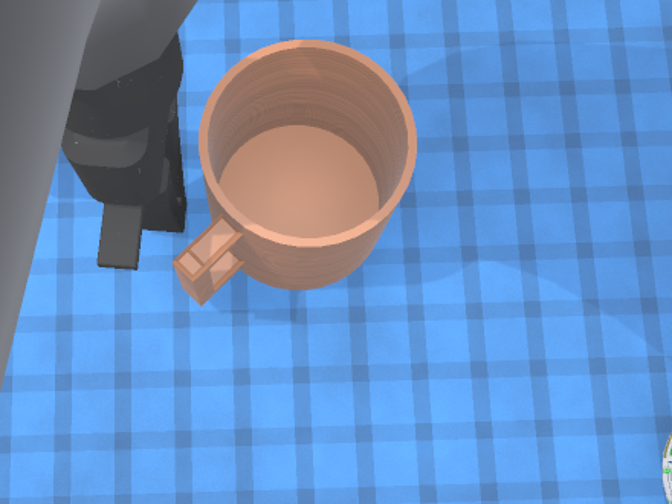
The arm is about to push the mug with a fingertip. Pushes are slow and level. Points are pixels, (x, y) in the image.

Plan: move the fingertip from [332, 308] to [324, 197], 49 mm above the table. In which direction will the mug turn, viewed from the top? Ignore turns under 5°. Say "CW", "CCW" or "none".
CCW
